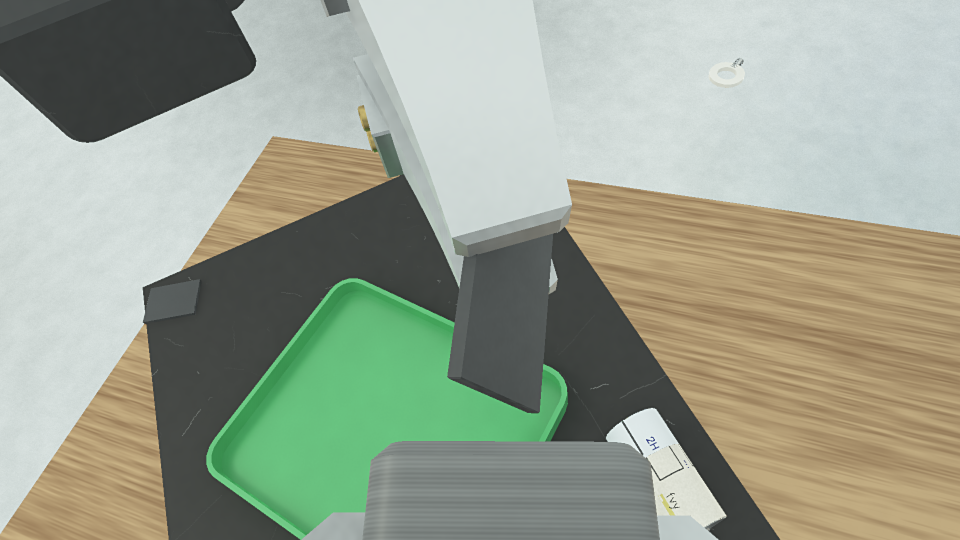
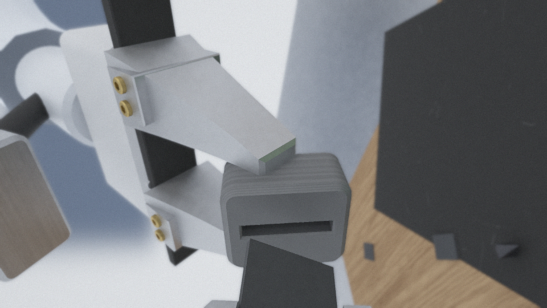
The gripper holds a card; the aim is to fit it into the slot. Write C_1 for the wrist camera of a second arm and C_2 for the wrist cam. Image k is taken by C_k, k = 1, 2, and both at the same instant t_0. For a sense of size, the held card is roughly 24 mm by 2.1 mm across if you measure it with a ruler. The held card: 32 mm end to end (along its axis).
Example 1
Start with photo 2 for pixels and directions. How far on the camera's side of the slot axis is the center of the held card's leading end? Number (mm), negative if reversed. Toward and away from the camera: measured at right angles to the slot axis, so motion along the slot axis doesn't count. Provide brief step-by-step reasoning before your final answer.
Photo 2: leading end at (291, 254), slot at (287, 229)
Photo 1: leading end at (498, 398), slot at (503, 469)
Let g be the gap along the axis, d the offset away from photo 2's camera, and s the offset to the right in photo 2
s ≈ 0.1 mm
In photo 2 it looks 6.3 mm out along the axis: 0.7 g + 0.71 d = 6.3
In photo 1 it looks 9.6 mm out along the axis: 0.98 g - 0.02 d - 0.18 s = 9.6
Solving: g = 9.8 mm, d = -0.8 mm
Final answer: 0.8
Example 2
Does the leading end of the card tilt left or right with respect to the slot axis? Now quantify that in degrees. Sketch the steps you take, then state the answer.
Leading end at (291, 254)
10 mm back along its center line: (290, 290)
If it were straight, that would be at (295, 288)
The difference has a component of 5.4 px left
At about 4.29 px/mm, that's 5.4 / 4.29 = 1.3 mm
Its rear end leans asin(1.3 / 10) = 7° that way, so its leading end points right
Final answer: Right, 7°
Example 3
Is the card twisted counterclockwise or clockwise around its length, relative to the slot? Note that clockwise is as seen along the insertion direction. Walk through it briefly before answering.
Across its leading end, its midline runs from (248, 240) to (331, 268)
Matched to the slot, that would run from (245, 253) to (338, 256)
So it's rolled about 27° clockwise
Final answer: Clockwise
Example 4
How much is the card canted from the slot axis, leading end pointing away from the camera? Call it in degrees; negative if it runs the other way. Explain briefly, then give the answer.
Leading end at (291, 254)
10 mm back along its center line: (290, 290)
If it were straight, that would be at (295, 288)
The difference has a component of 2.5 px away from the camera
At about 2.76 px/mm, that's 2.5 / 2.76 = 0.9 mm
Its rear end leans asin(0.9 / 10) = 5° that way, so its leading end points towards the camera
Final answer: -5
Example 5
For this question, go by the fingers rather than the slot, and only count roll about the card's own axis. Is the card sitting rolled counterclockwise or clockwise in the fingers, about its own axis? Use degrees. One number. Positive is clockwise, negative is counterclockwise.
27
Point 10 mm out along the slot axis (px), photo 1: (503, 396)
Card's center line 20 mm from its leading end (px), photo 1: (511, 268)
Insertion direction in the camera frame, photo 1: [-0.01, 0.87, -0.49]
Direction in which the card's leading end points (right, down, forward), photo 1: [-0.11, 0.92, -0.38]
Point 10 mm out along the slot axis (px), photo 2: (291, 257)
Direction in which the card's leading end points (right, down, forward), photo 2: [0.05, -0.60, 0.80]
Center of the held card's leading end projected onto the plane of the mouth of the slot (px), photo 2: (287, 227)
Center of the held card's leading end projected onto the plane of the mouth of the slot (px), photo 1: (497, 469)
